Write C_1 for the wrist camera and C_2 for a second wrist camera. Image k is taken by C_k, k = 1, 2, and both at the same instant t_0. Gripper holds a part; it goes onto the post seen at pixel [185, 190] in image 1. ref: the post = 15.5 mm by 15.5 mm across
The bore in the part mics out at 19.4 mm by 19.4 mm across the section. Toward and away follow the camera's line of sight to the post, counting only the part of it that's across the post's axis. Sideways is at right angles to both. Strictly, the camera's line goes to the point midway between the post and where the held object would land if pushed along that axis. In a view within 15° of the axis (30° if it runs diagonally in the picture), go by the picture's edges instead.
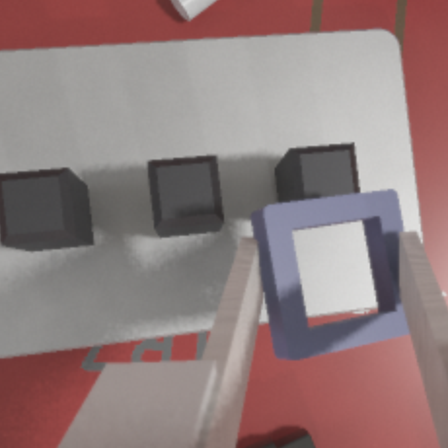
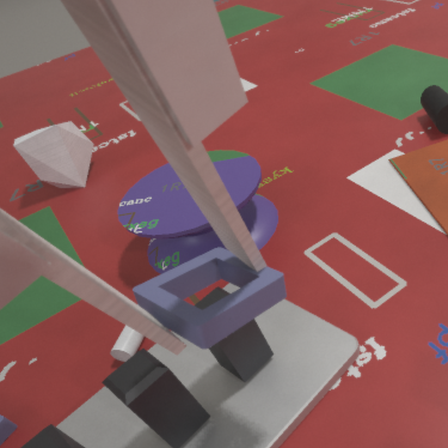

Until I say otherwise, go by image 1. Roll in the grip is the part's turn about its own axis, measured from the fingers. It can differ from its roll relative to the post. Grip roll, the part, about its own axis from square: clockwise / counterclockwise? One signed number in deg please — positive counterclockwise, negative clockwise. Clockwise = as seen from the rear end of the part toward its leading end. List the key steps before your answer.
Across its leading end, its midline runs from (316, 202) to (341, 345)
Square in the fingers, that would run from (326, 202) to (331, 346)
So it's rolled about 9° counterclockwise
Answer: 9

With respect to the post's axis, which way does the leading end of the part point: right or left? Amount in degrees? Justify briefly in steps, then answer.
Leading end at (328, 273)
10 mm back along its center line: (351, 270)
If it were straight, that would be at (338, 273)
The difference has a component of 12.8 px right
At about 5.12 px/mm, that's 12.8 / 5.12 = 2.5 mm
Its rear end leans asin(2.5 / 10) = 14° that way, so its leading end points left
Answer: Left, 14 degrees

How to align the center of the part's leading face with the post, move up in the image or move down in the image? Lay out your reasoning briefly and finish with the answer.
Leading end at (328, 273), post at (185, 190)
Gap along the axis ≈ 18.4 mm
Pushed straight on, it lands at (314, 274)
Its miss has a component of 82.6 px down in the image
Scale that way ≈ 4.43 px/mm
Offset = 82.6 / 4.43 = 18.6 mm
Answer: Up

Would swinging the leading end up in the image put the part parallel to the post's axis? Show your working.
Leading end at (328, 273)
10 mm back along its center line: (351, 270)
If it were straight, that would be at (338, 273)
The difference has a component of 2.9 px up in the image
At about 5.23 px/mm, that's 2.9 / 5.23 = 0.6 mm
Its rear end leans asin(0.6 / 10) = 3° that way, so its leading end points down in the image
Answer: Yes

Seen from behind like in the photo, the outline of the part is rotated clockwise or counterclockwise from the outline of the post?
counterclockwise

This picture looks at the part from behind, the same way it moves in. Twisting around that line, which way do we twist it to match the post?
Clockwise.

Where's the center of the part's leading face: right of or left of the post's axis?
Right

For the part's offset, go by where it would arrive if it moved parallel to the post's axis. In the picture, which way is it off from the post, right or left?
right
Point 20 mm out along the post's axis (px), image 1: (185, 178)
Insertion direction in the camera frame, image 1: [-0.19, 0.04, 0.98]
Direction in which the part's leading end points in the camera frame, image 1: [-0.43, 0.09, 0.90]
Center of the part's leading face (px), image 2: (215, 304)
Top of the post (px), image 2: (131, 372)
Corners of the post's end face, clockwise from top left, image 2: (106, 377), (138, 351), (157, 366), (125, 394)
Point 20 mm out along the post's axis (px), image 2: (93, 332)
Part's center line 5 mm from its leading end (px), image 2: (211, 289)
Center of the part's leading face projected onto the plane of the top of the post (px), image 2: (239, 342)
